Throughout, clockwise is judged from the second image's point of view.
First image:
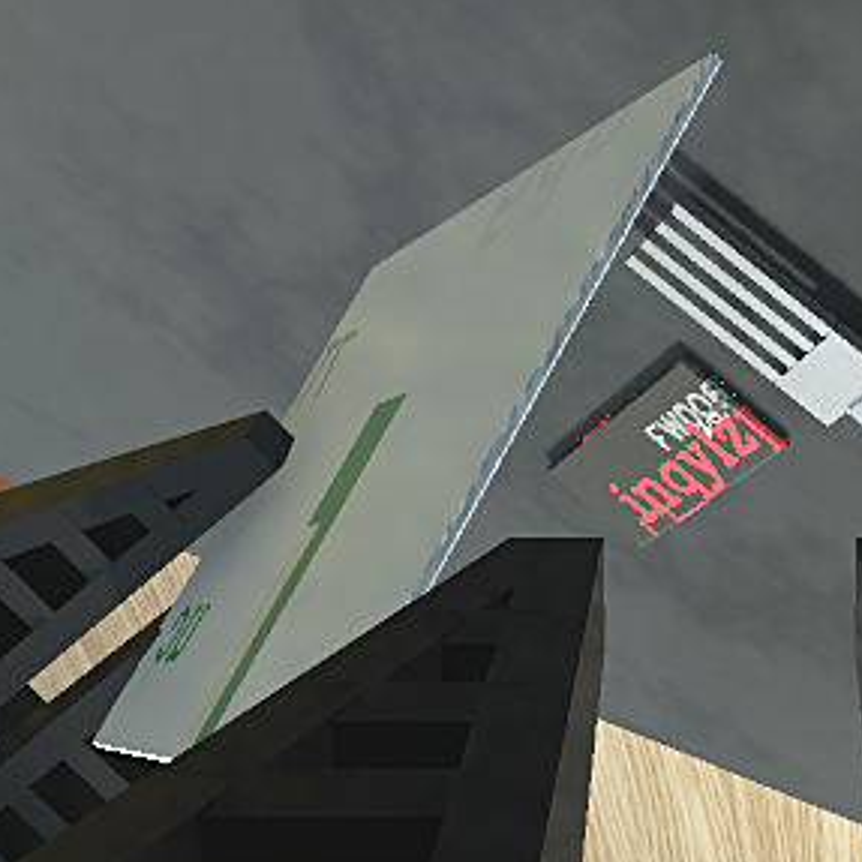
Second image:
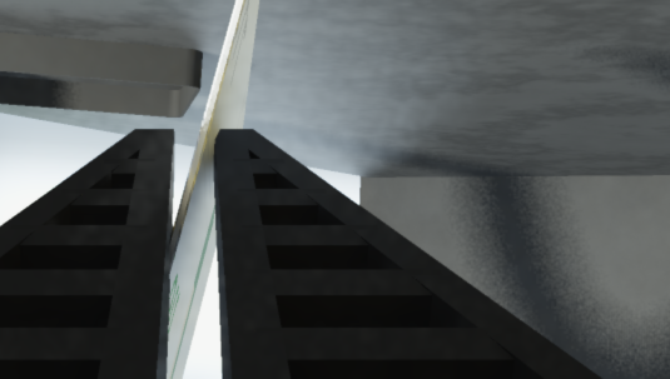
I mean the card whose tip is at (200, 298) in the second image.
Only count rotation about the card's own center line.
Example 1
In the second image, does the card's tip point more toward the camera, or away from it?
Away
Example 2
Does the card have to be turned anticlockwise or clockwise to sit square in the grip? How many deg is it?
Anticlockwise, 15°
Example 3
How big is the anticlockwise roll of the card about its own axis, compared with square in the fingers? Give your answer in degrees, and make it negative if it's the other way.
-15
